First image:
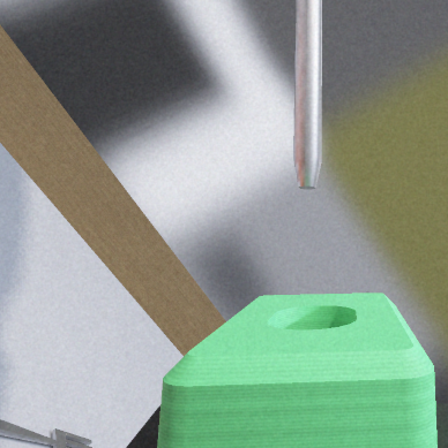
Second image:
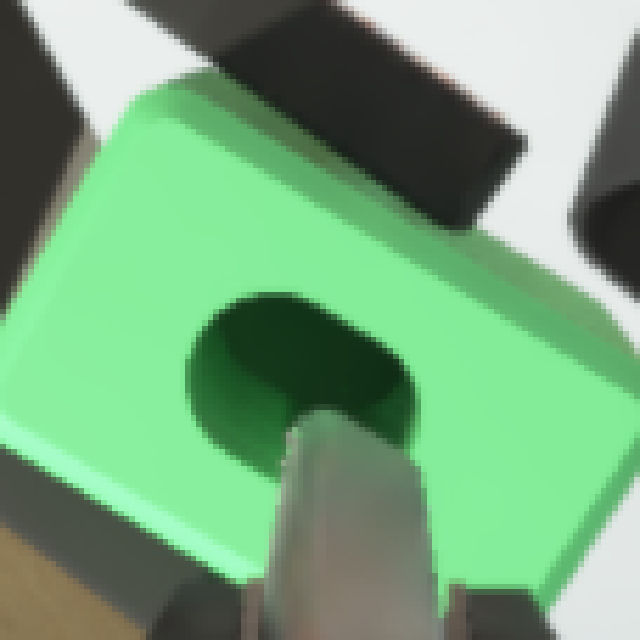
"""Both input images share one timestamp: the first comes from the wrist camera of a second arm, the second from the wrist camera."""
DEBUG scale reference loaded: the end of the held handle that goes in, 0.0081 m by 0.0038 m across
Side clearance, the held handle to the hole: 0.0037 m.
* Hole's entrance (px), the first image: (314, 316)
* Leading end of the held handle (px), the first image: (307, 187)
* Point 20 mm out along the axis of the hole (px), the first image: (316, 165)
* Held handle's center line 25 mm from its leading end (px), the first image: (309, 30)
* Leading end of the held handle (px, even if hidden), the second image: (356, 452)
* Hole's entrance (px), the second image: (303, 398)
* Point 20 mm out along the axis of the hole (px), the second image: (294, 454)
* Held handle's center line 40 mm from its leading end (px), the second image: (353, 619)
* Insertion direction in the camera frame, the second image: [0.07, -0.26, 0.96]
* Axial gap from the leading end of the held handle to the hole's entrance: 17 mm
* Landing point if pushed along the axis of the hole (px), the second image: (357, 404)
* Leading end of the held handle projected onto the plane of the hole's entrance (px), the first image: (305, 311)

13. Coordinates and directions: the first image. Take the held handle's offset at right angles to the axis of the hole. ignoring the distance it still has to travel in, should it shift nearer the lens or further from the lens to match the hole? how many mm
nearer the lens, 3 mm

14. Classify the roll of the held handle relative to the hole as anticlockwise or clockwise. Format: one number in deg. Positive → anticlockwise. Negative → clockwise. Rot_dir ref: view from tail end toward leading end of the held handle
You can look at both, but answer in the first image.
0
